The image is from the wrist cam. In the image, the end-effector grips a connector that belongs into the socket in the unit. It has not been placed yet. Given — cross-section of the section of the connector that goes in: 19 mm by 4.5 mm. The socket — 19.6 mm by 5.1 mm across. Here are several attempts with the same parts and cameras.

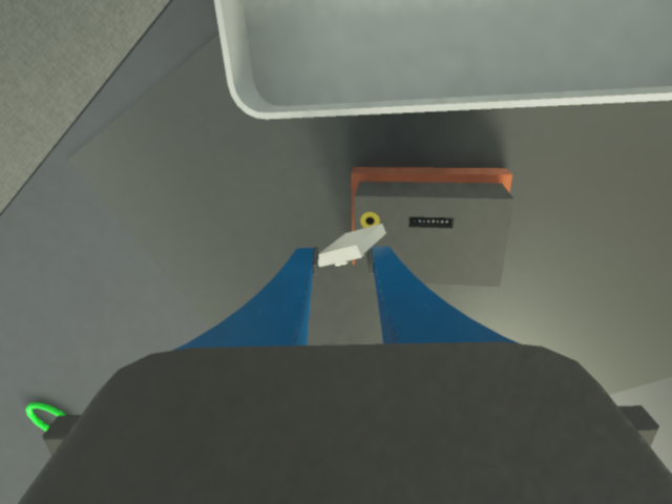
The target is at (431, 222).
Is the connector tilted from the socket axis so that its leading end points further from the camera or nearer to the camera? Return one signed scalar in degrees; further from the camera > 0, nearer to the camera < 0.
-0.4
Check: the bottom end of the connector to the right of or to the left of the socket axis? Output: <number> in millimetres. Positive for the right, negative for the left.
-28.1
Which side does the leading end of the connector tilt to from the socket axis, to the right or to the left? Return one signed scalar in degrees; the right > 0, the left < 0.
21.7
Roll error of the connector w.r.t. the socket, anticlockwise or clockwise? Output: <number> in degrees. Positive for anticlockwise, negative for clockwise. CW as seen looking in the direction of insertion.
24.3
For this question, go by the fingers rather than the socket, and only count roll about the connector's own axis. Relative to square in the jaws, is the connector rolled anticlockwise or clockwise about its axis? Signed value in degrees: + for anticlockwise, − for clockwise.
24.6
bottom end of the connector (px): (365, 233)

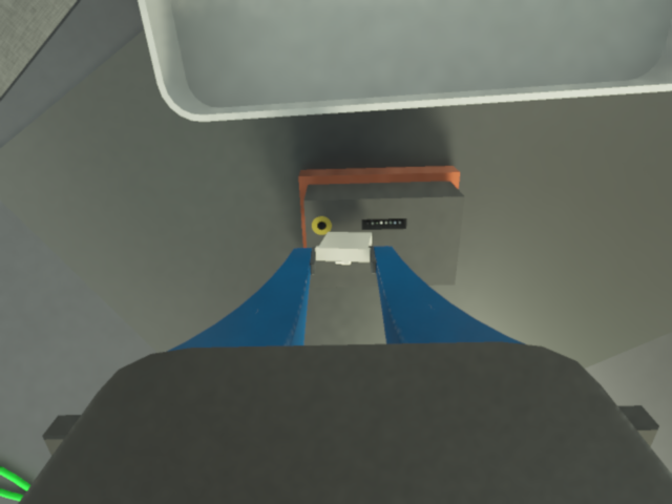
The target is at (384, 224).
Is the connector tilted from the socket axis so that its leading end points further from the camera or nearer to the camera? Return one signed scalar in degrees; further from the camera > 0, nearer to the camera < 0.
8.5
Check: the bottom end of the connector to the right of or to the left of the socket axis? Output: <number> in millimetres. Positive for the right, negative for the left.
-15.6
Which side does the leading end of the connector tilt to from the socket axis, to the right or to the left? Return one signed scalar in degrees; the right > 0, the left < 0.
6.6
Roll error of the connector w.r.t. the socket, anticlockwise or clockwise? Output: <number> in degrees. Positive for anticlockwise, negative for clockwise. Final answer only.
0.0
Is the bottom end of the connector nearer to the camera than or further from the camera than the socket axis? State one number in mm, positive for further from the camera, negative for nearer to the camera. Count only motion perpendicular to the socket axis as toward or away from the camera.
2.0
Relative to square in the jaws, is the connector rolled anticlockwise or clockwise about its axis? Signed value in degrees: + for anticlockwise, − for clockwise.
-0.5
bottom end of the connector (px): (349, 237)

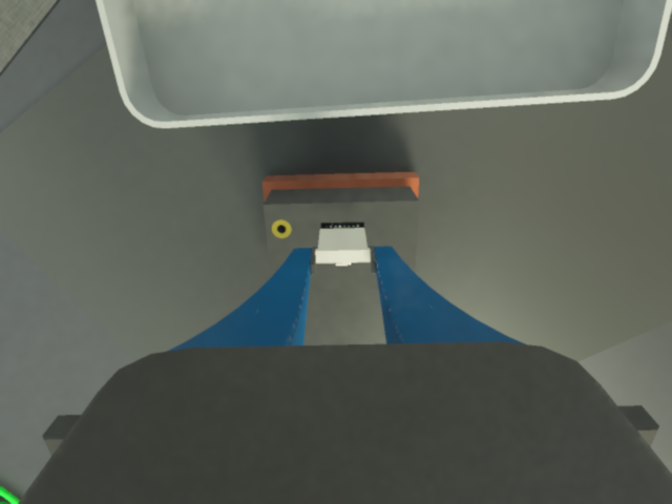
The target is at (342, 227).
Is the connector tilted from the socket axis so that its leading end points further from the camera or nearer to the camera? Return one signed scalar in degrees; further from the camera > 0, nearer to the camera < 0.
-0.1
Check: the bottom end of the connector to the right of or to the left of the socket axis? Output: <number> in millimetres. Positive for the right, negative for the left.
0.0
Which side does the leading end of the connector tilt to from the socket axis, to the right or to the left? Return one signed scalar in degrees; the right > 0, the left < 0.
0.0
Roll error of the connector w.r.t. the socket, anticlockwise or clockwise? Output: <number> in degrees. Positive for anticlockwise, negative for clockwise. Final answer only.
0.0
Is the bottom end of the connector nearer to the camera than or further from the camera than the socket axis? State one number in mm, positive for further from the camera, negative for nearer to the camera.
-0.1
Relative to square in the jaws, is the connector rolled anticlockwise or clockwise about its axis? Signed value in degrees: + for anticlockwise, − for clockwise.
0.0
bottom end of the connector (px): (342, 233)

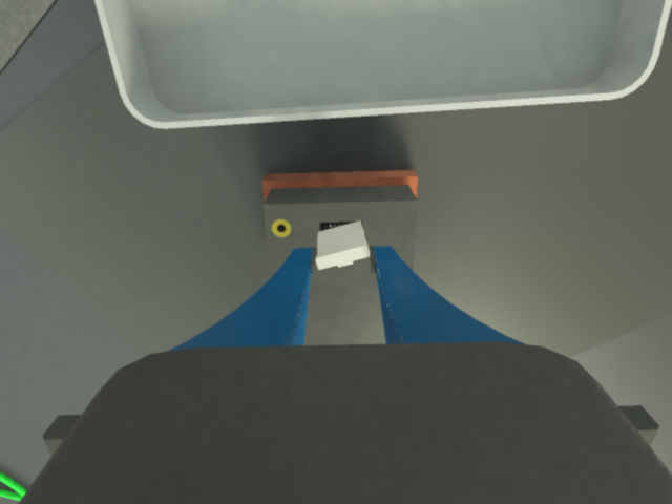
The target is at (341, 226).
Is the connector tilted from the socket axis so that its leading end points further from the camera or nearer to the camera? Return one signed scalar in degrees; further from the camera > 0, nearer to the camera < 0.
-2.0
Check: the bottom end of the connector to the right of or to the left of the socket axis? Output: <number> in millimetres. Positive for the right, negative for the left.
-0.4
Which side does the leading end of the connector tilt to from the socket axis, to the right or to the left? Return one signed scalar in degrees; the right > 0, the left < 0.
-1.7
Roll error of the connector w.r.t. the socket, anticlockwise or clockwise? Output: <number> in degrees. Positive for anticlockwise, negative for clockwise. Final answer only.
14.3
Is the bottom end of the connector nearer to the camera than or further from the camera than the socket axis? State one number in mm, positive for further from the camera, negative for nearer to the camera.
-1.8
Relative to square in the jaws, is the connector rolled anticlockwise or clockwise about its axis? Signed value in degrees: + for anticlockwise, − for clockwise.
14.3
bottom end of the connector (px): (340, 230)

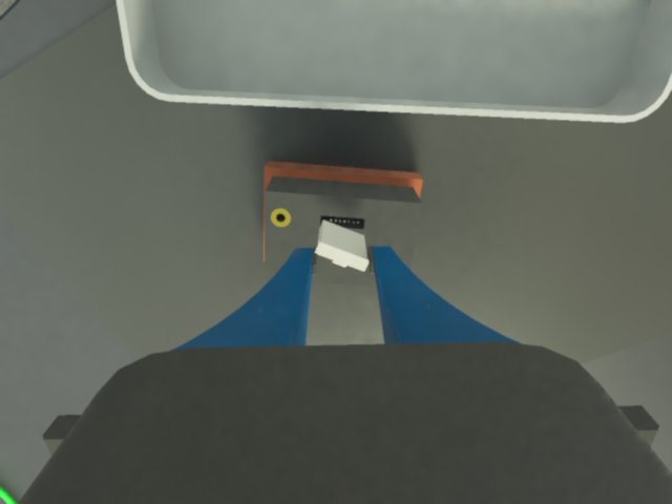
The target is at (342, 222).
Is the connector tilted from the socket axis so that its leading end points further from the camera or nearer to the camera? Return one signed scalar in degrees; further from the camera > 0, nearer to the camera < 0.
0.3
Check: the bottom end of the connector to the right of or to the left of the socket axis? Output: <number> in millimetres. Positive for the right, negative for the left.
-0.3
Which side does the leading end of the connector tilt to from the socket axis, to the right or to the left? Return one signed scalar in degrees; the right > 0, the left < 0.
0.0
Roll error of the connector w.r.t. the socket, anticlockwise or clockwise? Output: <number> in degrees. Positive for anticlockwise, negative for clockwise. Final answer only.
-17.8
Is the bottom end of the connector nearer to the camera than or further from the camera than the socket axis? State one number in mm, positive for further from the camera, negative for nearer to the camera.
2.2
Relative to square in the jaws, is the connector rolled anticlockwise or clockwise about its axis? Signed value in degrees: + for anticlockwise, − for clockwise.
-23.9
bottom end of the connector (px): (341, 232)

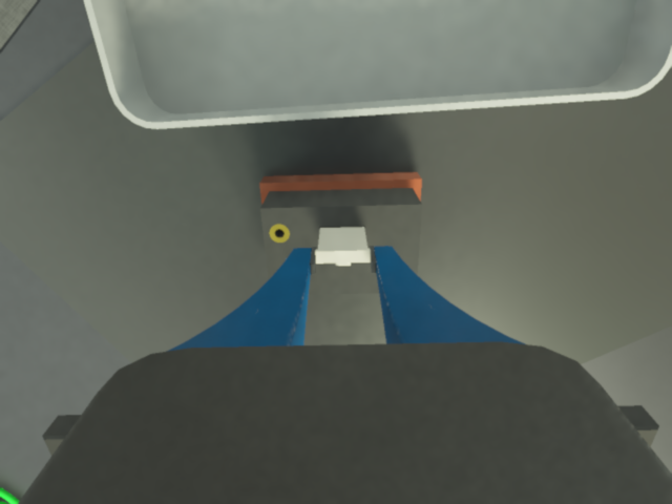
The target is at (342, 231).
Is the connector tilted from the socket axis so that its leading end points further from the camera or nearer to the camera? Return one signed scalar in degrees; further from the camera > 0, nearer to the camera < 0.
0.0
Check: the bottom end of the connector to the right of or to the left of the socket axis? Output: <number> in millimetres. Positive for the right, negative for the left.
0.0
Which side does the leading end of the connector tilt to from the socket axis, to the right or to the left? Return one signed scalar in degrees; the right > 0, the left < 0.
0.0
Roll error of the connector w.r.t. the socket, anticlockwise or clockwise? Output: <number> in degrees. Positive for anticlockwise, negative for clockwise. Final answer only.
0.0
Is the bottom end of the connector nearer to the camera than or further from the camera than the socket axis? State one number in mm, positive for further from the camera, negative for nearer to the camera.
0.0
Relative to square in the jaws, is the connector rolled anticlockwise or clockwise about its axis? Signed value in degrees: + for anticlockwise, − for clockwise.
0.0
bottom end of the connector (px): (342, 232)

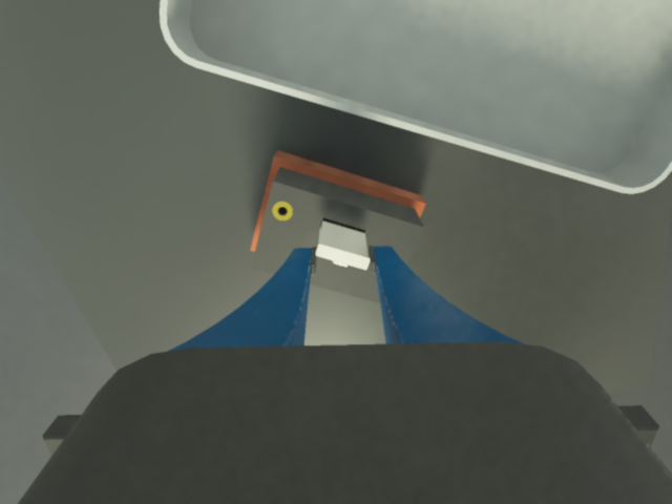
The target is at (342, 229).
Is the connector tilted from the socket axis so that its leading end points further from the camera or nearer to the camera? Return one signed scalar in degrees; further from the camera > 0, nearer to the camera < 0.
-0.4
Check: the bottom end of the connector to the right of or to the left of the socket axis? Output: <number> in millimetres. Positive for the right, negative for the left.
-0.2
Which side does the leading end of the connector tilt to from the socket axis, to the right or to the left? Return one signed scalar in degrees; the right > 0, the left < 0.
0.1
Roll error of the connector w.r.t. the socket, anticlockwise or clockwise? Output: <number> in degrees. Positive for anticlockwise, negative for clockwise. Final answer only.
0.0
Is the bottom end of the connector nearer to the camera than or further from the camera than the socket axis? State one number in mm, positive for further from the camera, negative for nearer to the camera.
0.0
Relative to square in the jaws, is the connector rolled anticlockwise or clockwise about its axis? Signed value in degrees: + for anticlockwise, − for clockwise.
-19.2
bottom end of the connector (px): (342, 231)
